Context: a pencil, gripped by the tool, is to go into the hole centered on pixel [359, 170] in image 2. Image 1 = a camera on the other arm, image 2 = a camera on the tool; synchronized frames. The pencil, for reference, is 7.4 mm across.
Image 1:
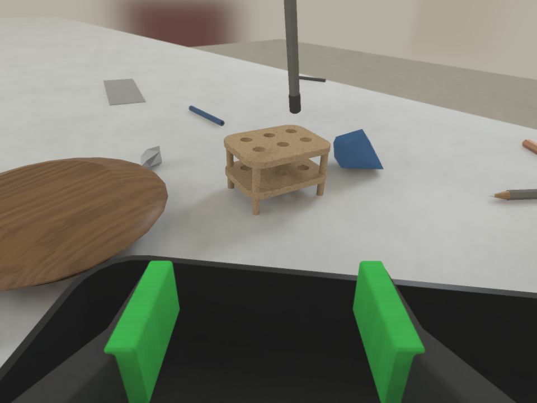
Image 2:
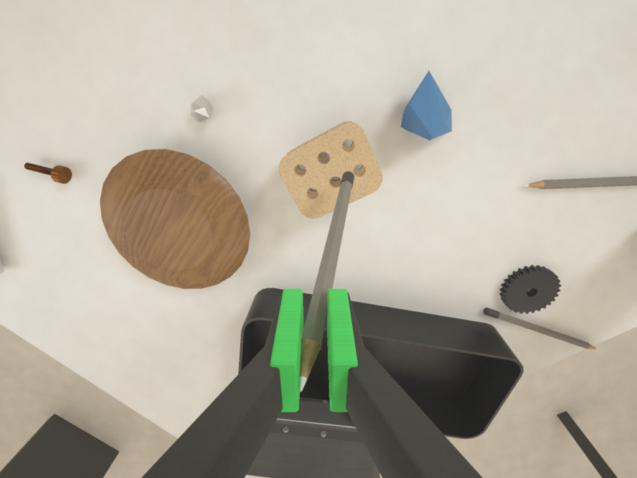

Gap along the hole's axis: 19.1 mm
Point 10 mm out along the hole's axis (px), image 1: (306, 125)
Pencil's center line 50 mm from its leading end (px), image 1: (291, 31)
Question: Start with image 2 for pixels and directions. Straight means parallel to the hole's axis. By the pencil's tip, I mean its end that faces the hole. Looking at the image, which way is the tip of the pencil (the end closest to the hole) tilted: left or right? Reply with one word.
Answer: right
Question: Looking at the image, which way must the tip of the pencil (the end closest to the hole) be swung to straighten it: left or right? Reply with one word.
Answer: left
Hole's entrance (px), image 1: (305, 139)
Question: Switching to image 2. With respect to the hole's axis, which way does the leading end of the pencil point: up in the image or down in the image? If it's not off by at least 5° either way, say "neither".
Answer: Up
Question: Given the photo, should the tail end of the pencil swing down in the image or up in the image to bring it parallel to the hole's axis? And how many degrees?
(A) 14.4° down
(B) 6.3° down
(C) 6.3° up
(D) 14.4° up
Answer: D
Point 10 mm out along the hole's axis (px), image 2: (360, 173)
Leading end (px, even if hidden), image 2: (348, 176)
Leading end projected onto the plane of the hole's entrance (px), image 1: (293, 139)
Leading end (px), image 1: (295, 111)
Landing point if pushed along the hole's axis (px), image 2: (347, 169)
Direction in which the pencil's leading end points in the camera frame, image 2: [0.18, -0.62, 0.76]
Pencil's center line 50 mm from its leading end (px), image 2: (338, 222)
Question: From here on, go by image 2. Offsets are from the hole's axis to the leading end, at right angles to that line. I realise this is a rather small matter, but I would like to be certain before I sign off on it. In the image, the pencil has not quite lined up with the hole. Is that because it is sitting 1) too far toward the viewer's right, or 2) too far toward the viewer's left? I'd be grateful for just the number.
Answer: 2
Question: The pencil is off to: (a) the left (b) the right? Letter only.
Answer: a
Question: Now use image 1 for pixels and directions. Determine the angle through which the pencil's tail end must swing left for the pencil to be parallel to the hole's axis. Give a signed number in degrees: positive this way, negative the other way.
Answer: -5.5
